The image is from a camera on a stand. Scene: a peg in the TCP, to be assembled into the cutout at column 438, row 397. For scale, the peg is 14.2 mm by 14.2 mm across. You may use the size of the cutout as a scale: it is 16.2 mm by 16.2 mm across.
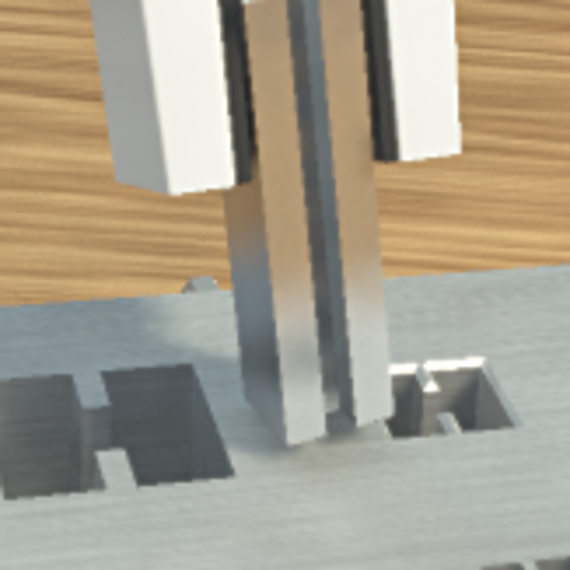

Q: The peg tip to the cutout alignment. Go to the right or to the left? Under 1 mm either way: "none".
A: right
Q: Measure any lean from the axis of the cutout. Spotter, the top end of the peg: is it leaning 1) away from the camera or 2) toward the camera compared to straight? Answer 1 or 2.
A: 1
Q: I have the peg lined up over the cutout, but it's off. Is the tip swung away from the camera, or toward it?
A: Toward the camera.
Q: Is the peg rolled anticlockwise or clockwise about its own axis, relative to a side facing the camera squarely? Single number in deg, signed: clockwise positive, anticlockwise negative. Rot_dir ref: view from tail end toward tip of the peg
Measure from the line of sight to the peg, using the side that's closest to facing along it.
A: -21
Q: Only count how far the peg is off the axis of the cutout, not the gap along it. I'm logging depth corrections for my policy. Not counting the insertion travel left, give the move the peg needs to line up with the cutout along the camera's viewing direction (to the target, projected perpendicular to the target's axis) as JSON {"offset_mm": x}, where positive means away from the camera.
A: {"offset_mm": 8.7}
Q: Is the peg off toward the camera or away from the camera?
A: toward the camera
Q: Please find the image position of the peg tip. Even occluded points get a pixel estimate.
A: [318, 409]
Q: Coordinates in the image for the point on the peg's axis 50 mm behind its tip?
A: [283, 34]
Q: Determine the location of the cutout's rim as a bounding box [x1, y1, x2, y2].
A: [365, 361, 513, 435]
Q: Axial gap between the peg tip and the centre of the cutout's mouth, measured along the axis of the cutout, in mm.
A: 2.4 mm
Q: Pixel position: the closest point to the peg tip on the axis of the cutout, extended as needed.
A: [440, 381]
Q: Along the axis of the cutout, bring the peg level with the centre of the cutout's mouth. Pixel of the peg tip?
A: [317, 425]
